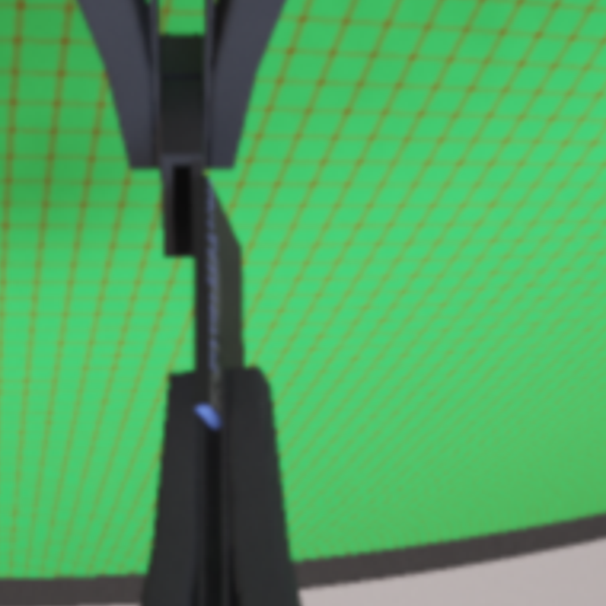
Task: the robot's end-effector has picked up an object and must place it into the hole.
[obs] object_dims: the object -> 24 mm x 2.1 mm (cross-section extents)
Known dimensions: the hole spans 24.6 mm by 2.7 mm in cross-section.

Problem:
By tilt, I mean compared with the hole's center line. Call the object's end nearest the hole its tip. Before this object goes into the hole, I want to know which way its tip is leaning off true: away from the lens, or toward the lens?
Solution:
Toward the lens
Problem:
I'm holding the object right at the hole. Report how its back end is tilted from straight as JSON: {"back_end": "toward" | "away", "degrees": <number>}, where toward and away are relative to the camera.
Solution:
{"back_end": "away", "degrees": 5.7}
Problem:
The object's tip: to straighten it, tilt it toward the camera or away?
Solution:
Away, by 5.7°.
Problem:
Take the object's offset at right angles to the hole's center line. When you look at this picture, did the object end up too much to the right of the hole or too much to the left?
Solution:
right
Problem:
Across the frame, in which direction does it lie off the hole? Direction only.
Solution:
right
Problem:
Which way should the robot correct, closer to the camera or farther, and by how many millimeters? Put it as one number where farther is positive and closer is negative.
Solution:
+1.4 mm
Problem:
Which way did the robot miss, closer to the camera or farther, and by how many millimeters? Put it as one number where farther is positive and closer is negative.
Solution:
-1.4 mm
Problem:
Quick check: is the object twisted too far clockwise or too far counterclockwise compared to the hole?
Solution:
counterclockwise
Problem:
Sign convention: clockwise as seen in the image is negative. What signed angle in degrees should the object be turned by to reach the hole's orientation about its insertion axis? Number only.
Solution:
-14.0
